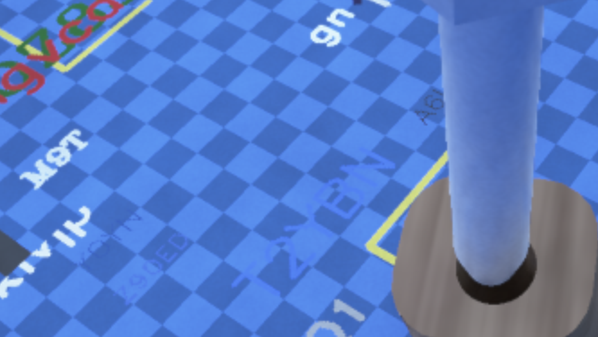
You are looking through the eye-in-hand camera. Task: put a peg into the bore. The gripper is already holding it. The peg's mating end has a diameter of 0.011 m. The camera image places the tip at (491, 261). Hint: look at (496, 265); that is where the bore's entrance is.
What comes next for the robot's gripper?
Swing the peg's rear end 7 deg left, pivoting on its tip. Move the peg 0.6 mm right. Then guide it straight in.
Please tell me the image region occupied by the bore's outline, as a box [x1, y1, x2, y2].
[455, 228, 537, 304]
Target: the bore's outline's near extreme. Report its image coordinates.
(507, 302)
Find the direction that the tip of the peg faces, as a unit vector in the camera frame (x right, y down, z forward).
[0.00, 0.59, 0.81]
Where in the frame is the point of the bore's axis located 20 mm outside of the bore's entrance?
(478, 206)
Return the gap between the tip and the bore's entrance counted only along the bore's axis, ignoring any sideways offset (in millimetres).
1.6
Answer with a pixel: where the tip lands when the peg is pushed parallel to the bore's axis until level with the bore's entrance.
(492, 266)
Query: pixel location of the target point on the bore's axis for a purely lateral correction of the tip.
(494, 261)
